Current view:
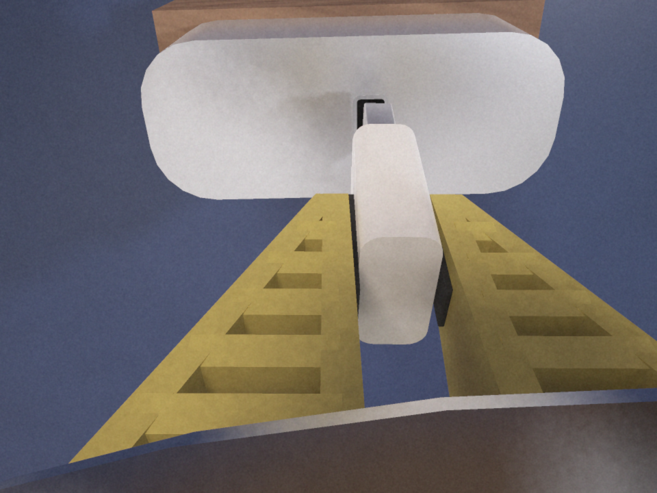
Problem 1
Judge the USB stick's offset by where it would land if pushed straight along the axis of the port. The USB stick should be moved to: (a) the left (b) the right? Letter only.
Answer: a
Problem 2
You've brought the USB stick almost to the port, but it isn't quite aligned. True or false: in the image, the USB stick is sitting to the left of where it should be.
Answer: False
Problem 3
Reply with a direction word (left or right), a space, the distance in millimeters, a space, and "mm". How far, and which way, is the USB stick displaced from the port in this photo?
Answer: right 0.8 mm
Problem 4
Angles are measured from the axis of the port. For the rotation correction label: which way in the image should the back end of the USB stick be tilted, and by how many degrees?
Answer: Right, 2.3°
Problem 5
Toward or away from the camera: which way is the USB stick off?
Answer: Toward the camera
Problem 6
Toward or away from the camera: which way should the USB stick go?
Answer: Away from the camera
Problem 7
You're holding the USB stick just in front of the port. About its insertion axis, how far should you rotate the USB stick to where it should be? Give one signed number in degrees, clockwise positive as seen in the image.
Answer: -2.1°
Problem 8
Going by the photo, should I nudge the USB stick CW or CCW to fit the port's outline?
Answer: Nudge it 2.1° CCW.
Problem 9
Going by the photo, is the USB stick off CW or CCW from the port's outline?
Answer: It's off 2.1° CW.
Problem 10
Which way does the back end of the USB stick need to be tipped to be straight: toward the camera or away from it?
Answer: The back end needs to be tipped toward the camera.
